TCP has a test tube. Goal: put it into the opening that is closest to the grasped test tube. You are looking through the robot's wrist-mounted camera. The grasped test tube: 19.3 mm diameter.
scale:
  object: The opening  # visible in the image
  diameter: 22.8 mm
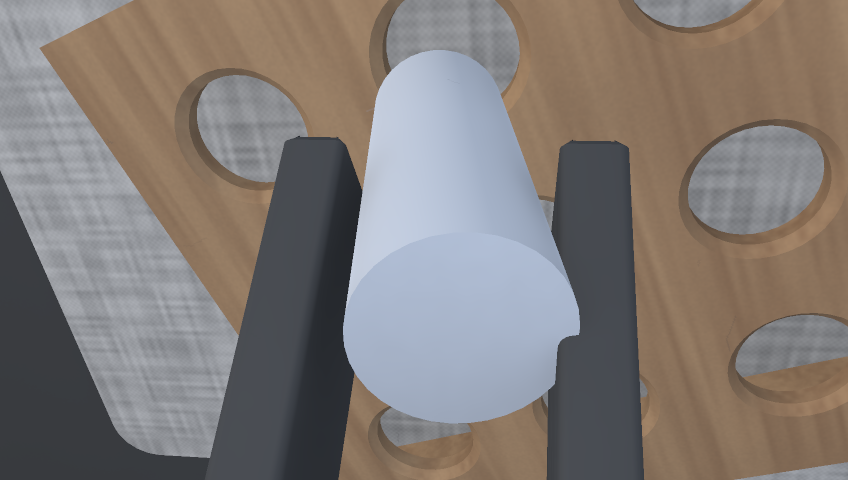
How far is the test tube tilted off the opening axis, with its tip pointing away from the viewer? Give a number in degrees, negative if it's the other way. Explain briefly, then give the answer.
Tip at (438,112)
50 mm back along its center line: (457,298)
If it were straight, that would be at (368,314)
The difference has a component of 39.5 px toward the viewer
At about 8.87 px/mm, that's 39.5 / 8.87 = 4.5 mm
Its tail end leans asin(4.5 / 50) = 5° that way, so its tip points away from the viewer
=> 5

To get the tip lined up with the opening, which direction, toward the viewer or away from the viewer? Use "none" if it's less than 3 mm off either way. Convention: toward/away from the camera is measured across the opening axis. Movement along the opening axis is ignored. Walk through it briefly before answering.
Tip at (438,112), opening at (448,58)
Gap along the axis ≈ 11.7 mm
Pushed straight in, it lands at (447,86)
Its miss has a component of 26.3 px away from the viewer
Scale that way ≈ 5.92 px/mm
Offset = 26.3 / 5.92 = 4.4 mm
=> toward

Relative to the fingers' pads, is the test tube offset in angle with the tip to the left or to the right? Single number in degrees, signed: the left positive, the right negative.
9

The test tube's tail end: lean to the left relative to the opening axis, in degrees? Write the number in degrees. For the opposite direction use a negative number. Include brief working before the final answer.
Tip at (438,112)
50 mm back along its center line: (457,298)
If it were straight, that would be at (368,314)
The difference has a component of 76.9 px to the right
At about 11.19 px/mm, that's 76.9 / 11.19 = 6.9 mm
Its tail end leans asin(6.9 / 50) = 8° that way, so its tip points to the left
=> -8

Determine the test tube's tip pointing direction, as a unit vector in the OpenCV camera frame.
[-0.02, -0.49, 0.87]

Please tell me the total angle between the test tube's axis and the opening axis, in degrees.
9
